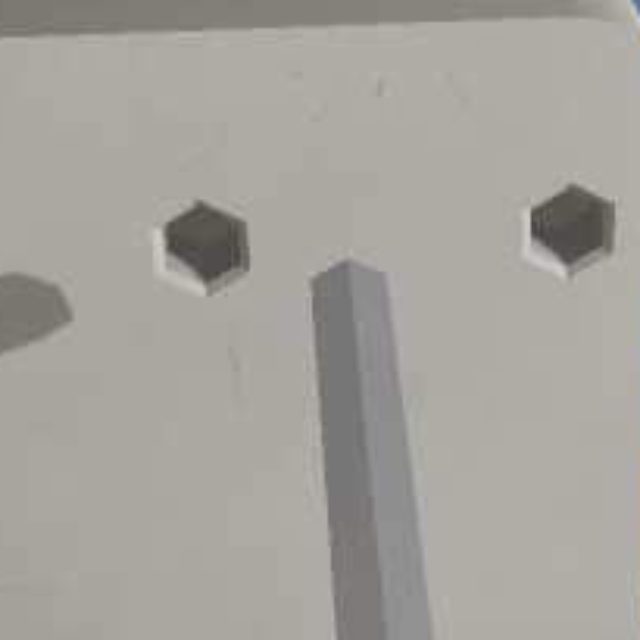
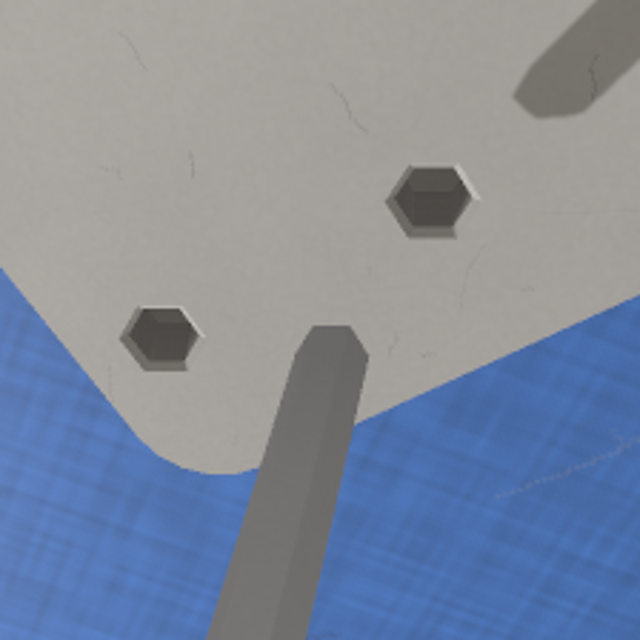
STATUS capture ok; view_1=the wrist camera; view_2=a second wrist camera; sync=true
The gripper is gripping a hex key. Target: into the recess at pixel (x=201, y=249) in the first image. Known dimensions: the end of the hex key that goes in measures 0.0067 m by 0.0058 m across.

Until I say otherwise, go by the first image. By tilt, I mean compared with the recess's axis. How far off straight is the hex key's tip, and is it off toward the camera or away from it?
8°, toward the camera
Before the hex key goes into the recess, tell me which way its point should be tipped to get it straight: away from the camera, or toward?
Away
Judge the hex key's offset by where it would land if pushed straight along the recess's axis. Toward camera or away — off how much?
2.7 mm toward the camera.
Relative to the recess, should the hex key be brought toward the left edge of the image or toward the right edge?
It should be brought toward the left edge.
